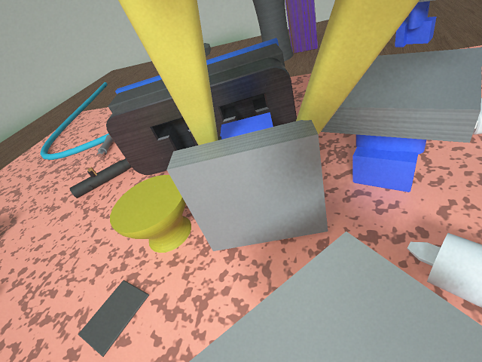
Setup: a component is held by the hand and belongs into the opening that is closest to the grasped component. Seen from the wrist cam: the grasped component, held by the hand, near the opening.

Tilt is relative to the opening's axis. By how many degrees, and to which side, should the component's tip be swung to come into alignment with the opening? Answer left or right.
4 degrees, left
